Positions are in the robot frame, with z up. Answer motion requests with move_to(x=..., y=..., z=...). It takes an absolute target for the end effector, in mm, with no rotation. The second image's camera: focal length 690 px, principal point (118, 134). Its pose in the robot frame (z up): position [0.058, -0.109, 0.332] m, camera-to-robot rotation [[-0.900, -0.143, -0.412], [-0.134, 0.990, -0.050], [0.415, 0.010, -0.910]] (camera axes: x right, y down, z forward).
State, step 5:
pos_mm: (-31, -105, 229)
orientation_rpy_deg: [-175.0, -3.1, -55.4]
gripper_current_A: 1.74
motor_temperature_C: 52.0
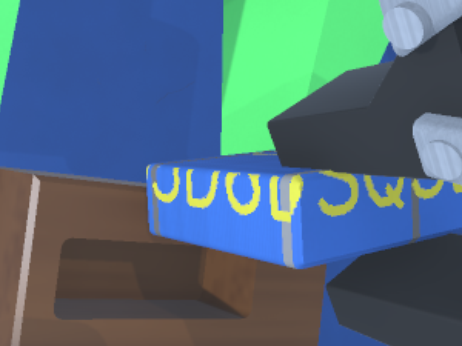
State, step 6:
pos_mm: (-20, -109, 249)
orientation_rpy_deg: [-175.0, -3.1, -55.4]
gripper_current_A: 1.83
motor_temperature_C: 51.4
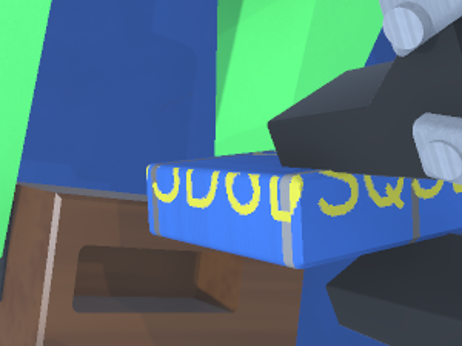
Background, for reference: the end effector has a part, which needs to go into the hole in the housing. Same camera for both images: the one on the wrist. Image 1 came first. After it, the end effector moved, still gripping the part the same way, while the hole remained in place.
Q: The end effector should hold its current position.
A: move_to(x=-20, y=-109, z=249)
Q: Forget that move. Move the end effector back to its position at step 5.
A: move_to(x=-31, y=-105, z=229)
